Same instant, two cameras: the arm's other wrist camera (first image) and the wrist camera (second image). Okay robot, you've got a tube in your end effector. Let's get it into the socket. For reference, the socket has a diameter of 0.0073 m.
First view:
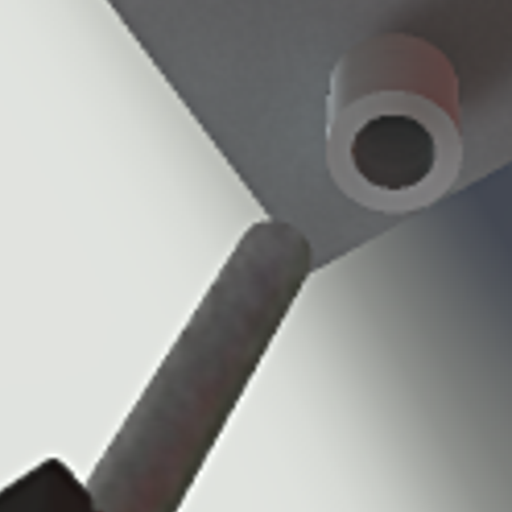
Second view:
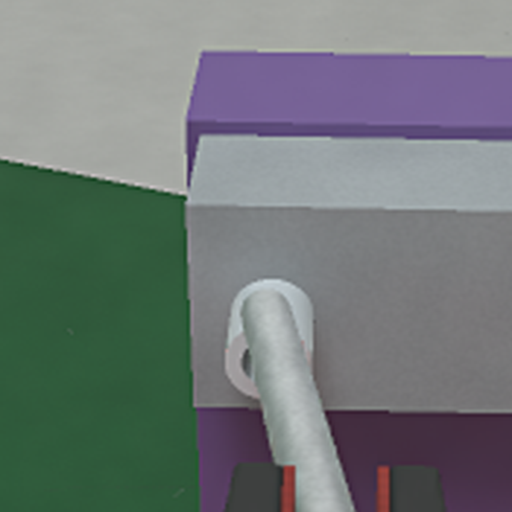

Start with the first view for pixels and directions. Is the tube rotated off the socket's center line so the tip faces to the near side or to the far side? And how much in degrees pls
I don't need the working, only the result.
Far side, 2°

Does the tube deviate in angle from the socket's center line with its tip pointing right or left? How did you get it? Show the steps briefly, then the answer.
Tip at (275, 254)
30 mm back along its center line: (177, 418)
If it were straight, that would be at (255, 442)
The difference has a component of 79.4 px left
At about 13.37 px/mm, that's 79.4 / 13.37 = 5.9 mm
Its back end leans asin(5.9 / 30) = 11° that way, so its tip points right
So: Right

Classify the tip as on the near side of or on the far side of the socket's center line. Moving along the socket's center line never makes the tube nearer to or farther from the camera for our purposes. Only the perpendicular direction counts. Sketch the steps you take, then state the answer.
The first view: tip at (275, 254), socket at (393, 152)
The second view: tip at (265, 312), socket at (268, 363)
Let g be the gap along the axis, d the offset away from the first view's camera, and s the offset to the right in the first view
s ≈ -9.7 mm
In the first view it looks 9.1 mm out along the axis: 0.43 g + 0.9 d + 0.05 s = 9.1
In the second view it looks -6.4 mm out along the axis: 0.51 g - 0.45 d + 0.73 s = -6.4
Solving: g = 7.5 mm, d = 7.0 mm
So: Far side

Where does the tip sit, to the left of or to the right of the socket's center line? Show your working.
Tip at (275, 254), socket at (393, 152)
Gap along the axis ≈ 7.5 mm
Pushed straight in, it lands at (279, 215)
Its miss has a component of 110.0 px left
Scale that way ≈ 11.33 px/mm
Offset = 110.0 / 11.33 = 9.7 mm
So: Left

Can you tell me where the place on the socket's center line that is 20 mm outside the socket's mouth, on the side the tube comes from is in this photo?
(393, 258)

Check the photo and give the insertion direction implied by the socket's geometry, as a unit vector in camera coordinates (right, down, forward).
[0.17, -0.37, 0.92]

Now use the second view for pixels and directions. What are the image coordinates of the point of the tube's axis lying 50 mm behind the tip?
(314, 490)

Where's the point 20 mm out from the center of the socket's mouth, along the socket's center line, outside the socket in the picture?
(260, 444)

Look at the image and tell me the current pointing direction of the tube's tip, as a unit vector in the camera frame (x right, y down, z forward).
[-0.13, -0.46, 0.88]

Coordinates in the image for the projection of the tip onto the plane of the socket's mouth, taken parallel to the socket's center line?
(268, 285)

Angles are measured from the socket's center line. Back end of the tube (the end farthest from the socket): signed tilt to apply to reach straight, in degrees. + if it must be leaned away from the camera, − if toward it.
9°

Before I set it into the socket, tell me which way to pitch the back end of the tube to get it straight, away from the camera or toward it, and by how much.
Away from the camera by 9°
